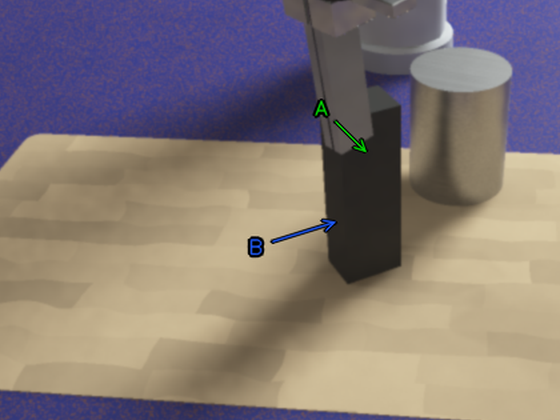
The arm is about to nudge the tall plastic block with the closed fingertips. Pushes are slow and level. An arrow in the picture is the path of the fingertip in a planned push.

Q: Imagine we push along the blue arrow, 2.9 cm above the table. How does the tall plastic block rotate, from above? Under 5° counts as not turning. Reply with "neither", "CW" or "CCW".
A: CW
